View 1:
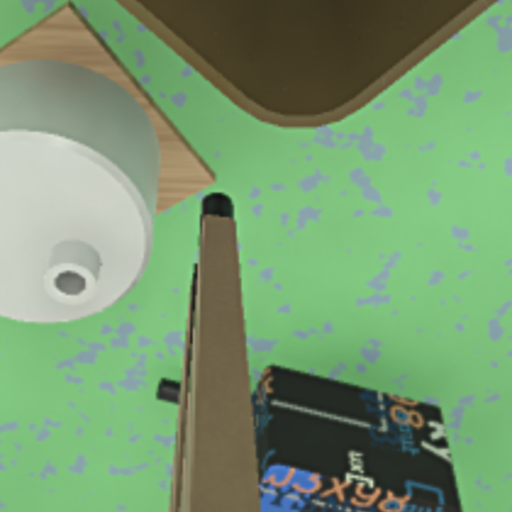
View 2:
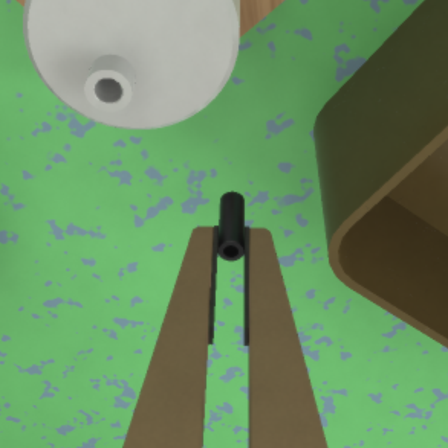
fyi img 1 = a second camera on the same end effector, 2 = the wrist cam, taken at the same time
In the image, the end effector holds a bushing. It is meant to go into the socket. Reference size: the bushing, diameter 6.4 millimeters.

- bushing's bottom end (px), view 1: (217, 205)
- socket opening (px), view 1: (70, 284)
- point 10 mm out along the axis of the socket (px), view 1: (64, 314)
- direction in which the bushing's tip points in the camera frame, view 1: [0.06, -0.59, 0.81]
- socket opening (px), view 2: (108, 91)
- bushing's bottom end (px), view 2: (232, 201)
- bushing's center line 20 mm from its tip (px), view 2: (231, 251)
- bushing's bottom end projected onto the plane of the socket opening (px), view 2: (232, 186)
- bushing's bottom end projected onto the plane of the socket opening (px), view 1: (217, 185)
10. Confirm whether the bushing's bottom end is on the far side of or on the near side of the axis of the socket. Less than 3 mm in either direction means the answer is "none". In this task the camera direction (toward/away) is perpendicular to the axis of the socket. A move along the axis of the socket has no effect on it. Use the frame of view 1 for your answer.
near side
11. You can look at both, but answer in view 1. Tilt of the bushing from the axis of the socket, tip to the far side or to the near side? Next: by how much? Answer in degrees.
0°
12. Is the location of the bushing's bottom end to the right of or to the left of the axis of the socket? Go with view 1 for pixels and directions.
right
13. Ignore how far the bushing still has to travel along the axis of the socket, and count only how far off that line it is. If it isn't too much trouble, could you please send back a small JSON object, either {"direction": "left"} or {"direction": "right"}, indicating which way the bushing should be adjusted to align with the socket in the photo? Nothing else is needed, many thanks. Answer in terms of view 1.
{"direction": "left"}
